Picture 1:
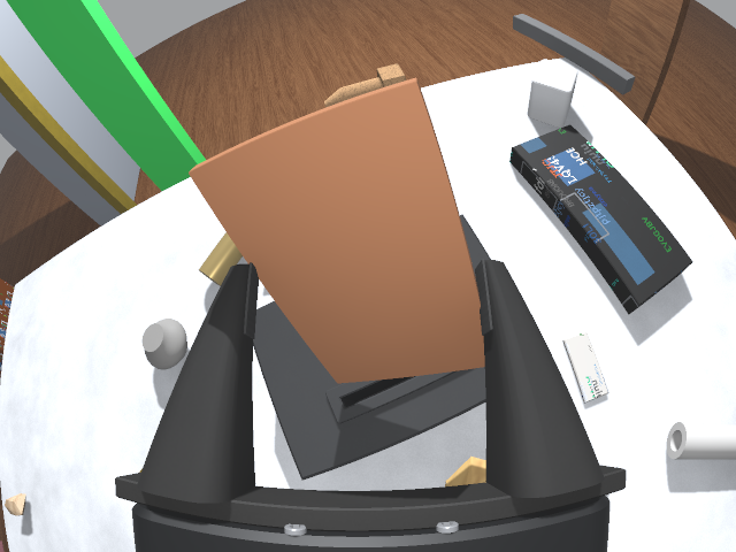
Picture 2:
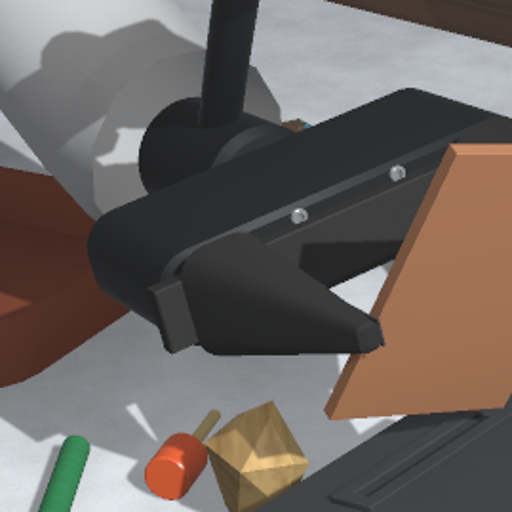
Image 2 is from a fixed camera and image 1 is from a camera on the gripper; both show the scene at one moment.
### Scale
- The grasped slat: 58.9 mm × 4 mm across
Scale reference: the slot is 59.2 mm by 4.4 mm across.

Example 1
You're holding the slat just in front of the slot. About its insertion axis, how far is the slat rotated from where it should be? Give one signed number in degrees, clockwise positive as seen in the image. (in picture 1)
+23.7°
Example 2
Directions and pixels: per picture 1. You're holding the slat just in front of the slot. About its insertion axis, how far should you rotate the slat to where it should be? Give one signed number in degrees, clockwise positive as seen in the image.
-23.7°
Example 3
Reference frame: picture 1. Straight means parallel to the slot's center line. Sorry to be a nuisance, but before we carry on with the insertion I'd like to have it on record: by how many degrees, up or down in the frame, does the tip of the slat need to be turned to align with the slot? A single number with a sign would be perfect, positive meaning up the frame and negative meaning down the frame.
+27.1°
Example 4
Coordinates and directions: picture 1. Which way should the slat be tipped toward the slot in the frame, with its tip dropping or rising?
rising
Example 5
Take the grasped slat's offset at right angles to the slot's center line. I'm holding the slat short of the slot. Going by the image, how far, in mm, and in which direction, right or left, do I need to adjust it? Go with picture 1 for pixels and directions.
1 mm, left
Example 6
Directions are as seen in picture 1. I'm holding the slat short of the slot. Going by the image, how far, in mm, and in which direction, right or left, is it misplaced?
1 mm, right
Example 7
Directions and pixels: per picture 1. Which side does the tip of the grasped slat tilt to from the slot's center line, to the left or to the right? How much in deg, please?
Right, 13.3°
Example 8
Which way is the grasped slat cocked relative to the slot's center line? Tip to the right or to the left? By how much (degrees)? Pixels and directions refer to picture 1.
Right, 13.3°
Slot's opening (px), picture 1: (409, 373)
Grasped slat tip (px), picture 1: (411, 372)
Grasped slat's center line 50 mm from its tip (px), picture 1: (360, 271)
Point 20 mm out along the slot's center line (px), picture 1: (407, 367)
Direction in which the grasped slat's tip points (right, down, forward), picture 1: [0.36, 0.72, 0.59]
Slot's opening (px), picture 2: (424, 452)
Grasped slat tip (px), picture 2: (415, 409)
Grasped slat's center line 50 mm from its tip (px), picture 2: (483, 276)
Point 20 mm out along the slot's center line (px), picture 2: (419, 387)
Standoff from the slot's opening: 13 mm
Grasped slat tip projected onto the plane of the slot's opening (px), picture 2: (419, 452)
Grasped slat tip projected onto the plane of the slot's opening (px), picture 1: (412, 375)
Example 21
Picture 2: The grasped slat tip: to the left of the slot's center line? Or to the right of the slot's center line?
Left
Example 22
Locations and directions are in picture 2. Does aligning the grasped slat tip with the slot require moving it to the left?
No
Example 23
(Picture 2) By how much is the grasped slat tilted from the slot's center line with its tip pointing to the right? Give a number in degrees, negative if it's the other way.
-24.8
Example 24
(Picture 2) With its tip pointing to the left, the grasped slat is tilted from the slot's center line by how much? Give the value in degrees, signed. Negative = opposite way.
24.8
